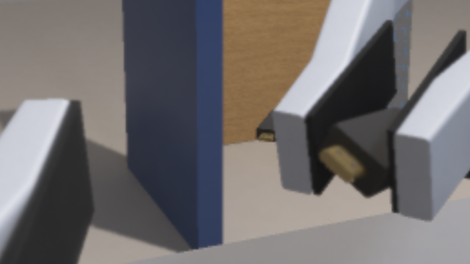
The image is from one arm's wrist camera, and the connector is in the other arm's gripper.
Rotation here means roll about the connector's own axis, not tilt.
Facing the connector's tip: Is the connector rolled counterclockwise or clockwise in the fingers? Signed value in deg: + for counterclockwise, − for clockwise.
-30
